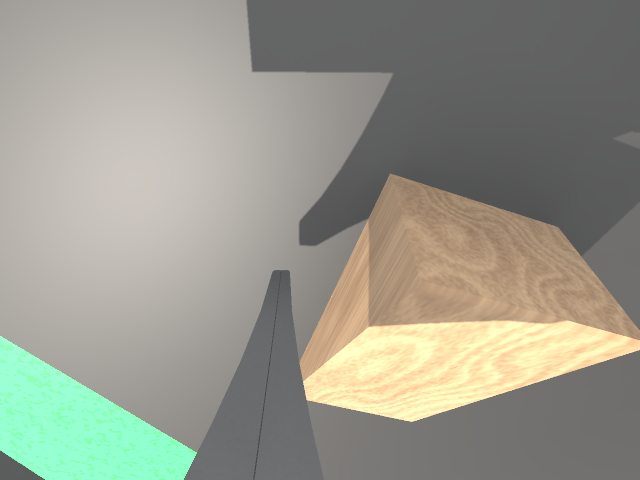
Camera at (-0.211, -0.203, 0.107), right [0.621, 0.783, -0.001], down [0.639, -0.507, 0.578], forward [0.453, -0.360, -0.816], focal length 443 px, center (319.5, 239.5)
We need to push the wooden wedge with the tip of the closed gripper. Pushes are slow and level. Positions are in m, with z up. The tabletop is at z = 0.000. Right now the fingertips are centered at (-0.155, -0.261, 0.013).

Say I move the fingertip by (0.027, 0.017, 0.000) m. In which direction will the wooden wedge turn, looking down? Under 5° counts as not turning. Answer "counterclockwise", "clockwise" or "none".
none

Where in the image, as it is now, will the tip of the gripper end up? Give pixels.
(389, 307)

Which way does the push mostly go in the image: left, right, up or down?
right

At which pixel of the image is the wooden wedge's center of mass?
(430, 323)
